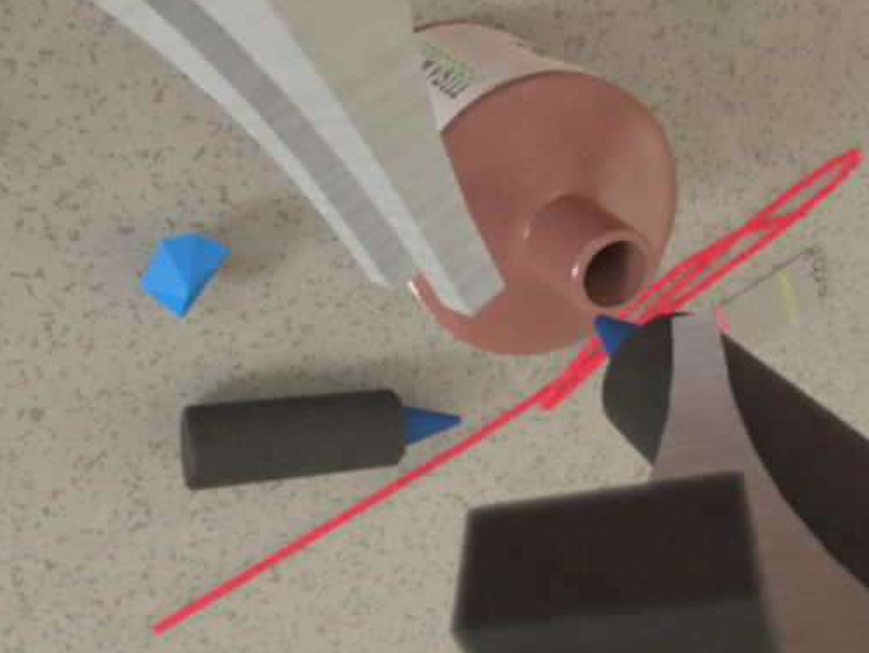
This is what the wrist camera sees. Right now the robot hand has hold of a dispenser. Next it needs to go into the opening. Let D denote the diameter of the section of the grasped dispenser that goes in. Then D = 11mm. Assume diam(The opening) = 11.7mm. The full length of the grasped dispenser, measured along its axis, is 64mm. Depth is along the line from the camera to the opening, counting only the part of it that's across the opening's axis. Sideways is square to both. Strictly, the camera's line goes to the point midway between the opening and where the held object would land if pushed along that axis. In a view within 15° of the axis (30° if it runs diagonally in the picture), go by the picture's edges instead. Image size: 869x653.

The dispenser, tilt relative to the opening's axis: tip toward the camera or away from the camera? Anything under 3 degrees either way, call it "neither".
neither
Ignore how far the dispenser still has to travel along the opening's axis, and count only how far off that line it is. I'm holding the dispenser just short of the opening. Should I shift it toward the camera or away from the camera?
I should shift it away from the camera.
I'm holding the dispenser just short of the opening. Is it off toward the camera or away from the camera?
It's off toward the camera.
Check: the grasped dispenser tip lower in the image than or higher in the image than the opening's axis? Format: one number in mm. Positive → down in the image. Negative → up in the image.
+6.9
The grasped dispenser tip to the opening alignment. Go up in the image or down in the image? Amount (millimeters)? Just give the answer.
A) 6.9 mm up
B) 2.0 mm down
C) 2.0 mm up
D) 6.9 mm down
A
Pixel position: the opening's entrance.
x=615, y=274
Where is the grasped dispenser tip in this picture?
x=600, y=321
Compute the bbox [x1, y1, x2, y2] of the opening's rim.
[583, 240, 646, 307]
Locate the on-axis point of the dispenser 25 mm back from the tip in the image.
x=696, y=404
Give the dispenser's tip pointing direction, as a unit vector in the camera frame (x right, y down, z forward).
[-0.42, -0.38, 0.82]
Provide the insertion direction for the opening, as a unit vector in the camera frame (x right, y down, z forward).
[-0.43, -0.40, 0.81]
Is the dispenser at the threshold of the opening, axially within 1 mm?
No
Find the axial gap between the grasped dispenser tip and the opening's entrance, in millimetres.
12.4
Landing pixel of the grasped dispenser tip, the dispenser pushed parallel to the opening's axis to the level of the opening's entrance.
x=562, y=286
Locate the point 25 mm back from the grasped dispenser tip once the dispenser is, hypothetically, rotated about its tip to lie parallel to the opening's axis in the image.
x=697, y=408
